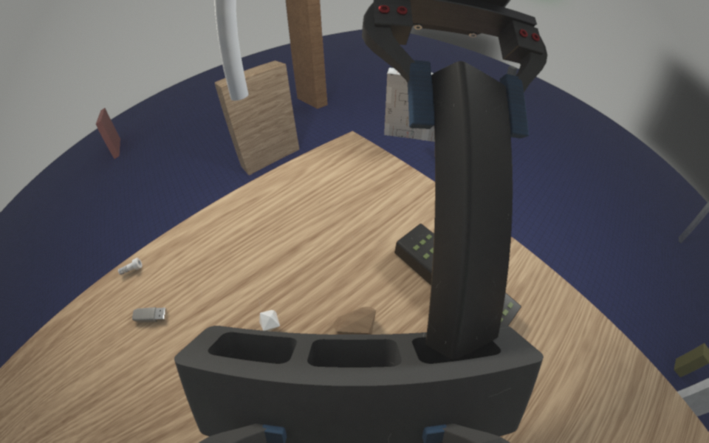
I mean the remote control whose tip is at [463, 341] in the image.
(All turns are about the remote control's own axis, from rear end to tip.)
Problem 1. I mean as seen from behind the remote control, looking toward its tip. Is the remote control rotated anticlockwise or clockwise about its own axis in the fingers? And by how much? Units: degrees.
28° anticlockwise

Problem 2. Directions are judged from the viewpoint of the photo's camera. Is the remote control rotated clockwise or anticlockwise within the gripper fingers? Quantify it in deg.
28° anticlockwise

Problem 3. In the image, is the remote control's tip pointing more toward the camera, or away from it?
Away

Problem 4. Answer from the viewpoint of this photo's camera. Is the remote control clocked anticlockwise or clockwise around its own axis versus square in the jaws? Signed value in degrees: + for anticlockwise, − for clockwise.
28

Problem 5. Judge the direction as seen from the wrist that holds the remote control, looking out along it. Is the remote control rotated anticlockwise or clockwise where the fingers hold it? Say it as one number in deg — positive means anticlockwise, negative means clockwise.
28
